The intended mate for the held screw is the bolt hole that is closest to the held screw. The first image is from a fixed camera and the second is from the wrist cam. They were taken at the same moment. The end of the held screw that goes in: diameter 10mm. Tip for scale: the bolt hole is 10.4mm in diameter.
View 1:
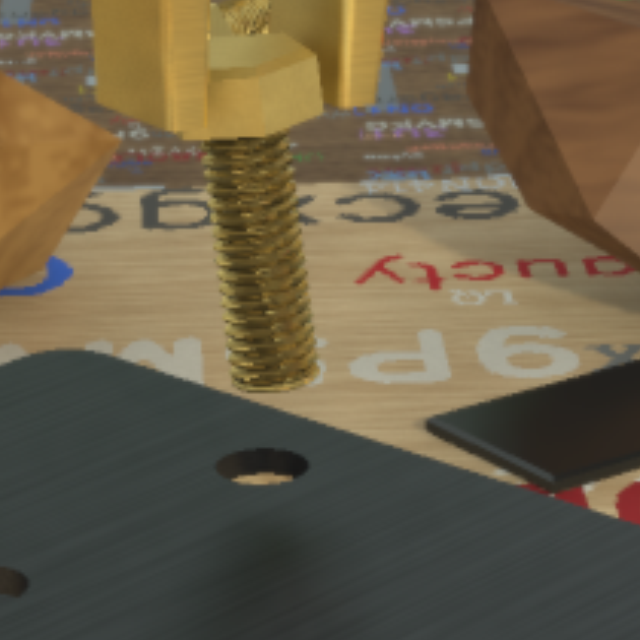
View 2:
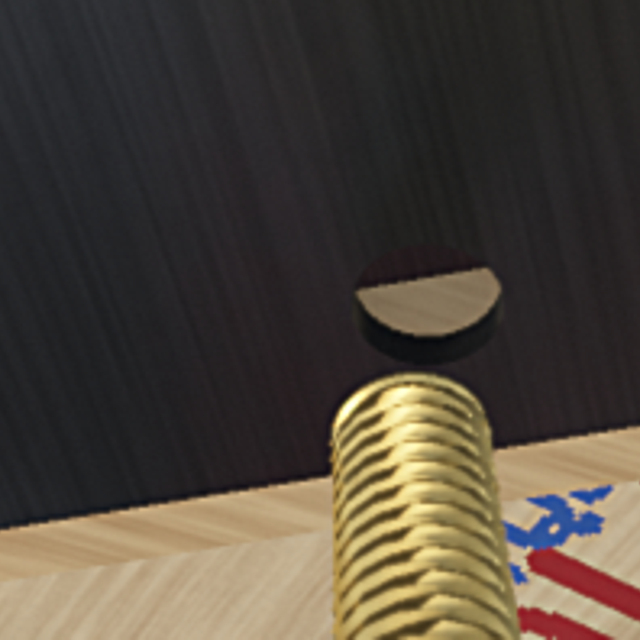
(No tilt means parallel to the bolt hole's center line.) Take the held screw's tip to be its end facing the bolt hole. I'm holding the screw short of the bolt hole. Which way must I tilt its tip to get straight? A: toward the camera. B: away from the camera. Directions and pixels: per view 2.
A
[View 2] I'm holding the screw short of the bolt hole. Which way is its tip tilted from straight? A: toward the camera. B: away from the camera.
B
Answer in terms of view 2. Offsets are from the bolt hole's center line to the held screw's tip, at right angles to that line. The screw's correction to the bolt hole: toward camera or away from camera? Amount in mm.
Toward camera, 1.5 mm.
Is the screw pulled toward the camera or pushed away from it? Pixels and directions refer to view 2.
pushed
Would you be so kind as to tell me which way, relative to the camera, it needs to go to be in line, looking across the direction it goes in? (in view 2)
Toward the camera
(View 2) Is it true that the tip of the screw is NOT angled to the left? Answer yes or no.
no
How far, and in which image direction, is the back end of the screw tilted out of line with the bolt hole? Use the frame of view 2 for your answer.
4.4° to the right
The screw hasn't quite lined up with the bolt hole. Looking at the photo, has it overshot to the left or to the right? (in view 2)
It has overshot to the left.
